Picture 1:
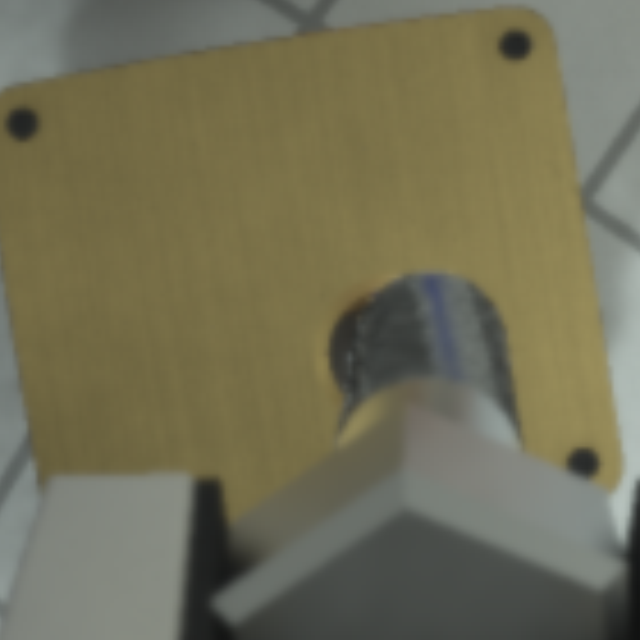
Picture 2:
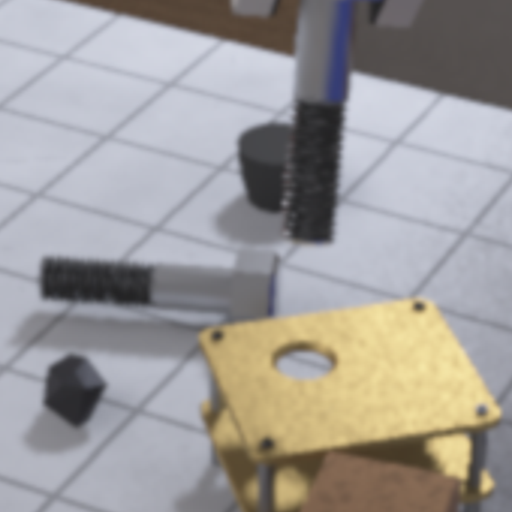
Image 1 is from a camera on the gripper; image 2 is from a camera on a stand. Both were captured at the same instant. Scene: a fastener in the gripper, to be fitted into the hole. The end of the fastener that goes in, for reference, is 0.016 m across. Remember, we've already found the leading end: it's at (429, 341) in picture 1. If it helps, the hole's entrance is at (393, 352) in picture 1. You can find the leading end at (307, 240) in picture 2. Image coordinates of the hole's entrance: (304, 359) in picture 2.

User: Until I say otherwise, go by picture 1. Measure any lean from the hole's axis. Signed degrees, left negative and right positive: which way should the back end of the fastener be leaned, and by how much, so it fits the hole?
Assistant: +6°

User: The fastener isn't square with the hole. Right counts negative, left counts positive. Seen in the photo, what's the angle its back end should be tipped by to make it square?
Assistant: -6°

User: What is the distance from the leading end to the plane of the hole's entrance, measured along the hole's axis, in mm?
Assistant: 39.1 mm

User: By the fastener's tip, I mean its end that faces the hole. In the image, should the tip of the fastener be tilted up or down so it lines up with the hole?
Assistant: down

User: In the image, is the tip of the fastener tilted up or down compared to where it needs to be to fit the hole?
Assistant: up

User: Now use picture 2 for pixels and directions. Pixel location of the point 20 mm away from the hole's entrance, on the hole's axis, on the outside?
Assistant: (306, 301)

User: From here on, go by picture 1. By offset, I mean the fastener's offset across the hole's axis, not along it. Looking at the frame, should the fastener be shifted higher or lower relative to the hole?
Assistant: Higher

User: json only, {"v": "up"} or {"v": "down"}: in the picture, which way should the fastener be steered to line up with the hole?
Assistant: {"v": "up"}

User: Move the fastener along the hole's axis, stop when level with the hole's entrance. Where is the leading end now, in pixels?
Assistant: (394, 360)

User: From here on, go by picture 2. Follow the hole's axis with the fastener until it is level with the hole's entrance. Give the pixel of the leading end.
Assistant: (303, 358)

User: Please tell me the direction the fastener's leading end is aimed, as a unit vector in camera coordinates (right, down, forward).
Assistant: [-0.09, 0.92, 0.38]

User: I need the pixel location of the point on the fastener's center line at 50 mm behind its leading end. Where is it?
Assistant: (324, 54)

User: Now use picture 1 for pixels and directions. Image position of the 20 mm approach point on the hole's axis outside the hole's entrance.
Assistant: (409, 342)
